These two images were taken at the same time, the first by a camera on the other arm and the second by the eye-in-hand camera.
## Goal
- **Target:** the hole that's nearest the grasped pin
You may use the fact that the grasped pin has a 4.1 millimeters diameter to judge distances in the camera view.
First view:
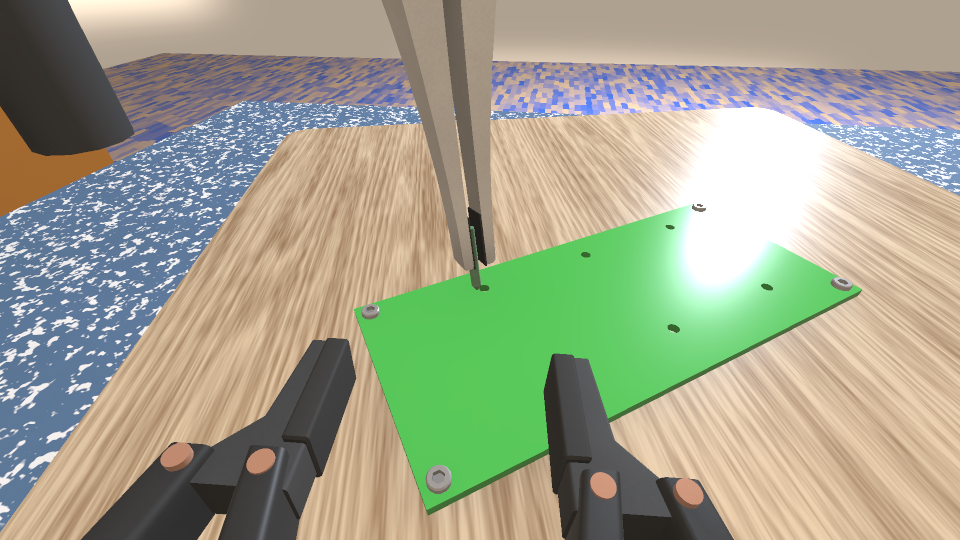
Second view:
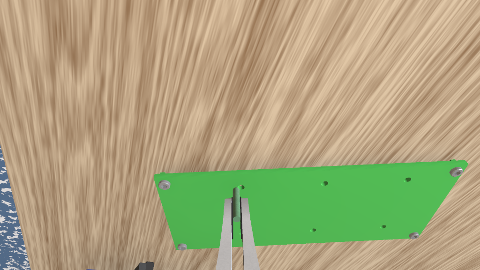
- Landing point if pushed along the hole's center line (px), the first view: [477, 290]
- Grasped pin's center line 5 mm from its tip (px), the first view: [475, 278]
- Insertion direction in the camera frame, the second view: [-0.04, -0.64, 0.77]
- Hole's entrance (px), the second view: [241, 187]

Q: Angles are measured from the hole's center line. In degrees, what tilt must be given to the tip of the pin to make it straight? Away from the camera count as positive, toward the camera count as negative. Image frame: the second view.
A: -12.7°

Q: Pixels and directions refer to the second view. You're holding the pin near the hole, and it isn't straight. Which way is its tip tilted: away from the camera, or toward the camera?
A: away

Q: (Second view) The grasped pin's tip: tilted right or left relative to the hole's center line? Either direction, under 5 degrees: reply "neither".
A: neither
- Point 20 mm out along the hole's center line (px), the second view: [242, 214]
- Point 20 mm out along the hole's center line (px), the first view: [483, 248]
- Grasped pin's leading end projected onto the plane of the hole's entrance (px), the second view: [236, 187]
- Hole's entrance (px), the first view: [484, 288]
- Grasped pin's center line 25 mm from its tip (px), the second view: [236, 216]
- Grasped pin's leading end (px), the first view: [477, 289]
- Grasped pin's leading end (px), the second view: [236, 187]
